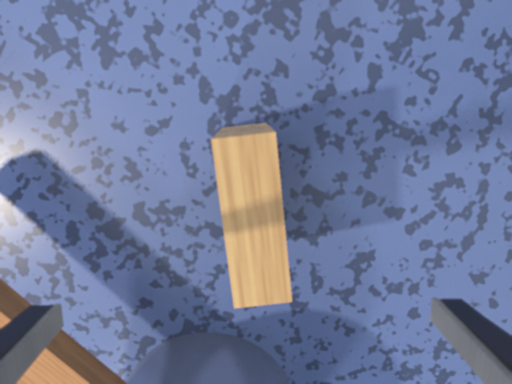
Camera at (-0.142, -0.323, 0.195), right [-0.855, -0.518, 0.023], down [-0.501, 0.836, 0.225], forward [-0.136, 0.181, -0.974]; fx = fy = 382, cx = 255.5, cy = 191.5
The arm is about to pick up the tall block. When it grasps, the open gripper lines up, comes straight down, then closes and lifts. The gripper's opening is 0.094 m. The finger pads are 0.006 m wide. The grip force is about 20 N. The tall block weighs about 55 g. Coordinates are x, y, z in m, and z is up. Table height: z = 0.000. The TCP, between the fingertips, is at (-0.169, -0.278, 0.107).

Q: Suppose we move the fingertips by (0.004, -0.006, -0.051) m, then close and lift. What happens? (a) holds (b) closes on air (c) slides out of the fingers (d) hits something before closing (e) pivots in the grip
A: a

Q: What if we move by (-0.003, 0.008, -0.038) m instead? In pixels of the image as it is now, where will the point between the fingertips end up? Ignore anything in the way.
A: (243, 277)

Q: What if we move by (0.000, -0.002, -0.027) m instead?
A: (250, 261)

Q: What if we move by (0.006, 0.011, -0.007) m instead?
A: (208, 319)

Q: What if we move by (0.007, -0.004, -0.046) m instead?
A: (237, 228)

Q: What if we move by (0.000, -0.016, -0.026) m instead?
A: (274, 229)

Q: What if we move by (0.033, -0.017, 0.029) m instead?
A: (129, 233)

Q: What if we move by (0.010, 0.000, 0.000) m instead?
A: (213, 292)
